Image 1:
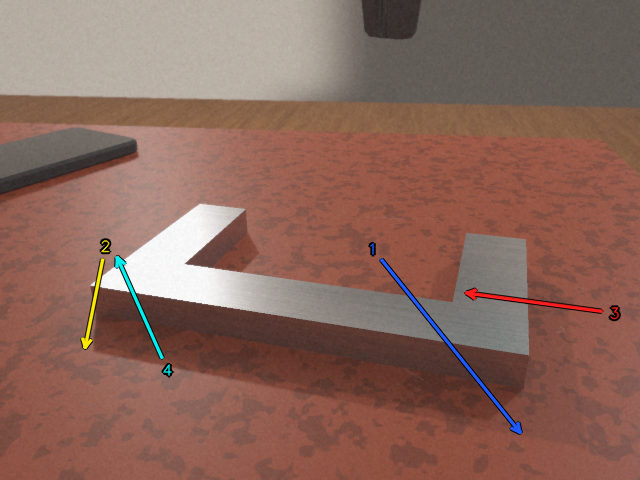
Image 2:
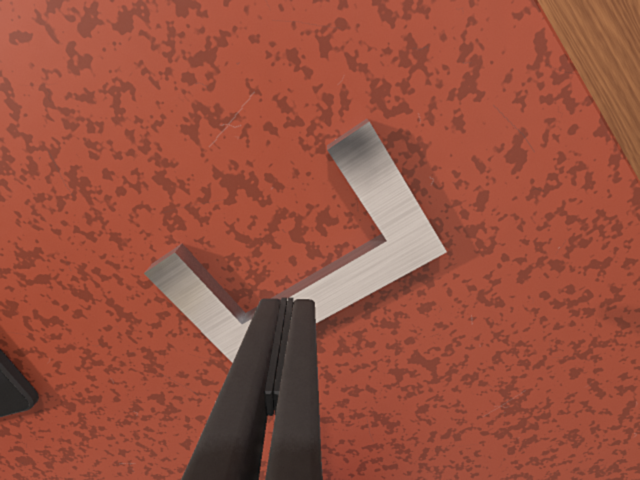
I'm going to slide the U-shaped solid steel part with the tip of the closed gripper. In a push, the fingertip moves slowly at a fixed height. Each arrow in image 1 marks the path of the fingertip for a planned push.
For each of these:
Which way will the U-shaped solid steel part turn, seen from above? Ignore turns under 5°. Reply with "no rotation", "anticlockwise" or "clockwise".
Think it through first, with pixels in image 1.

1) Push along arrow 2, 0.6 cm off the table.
Center of mass: (314, 288)
Path: (102, 259) to (85, 347)
Looking along the push, its line passes 7.3 cm right of the center of mass.
Pushing on the right turns it counterclockwise.
Answer: anticlockwise
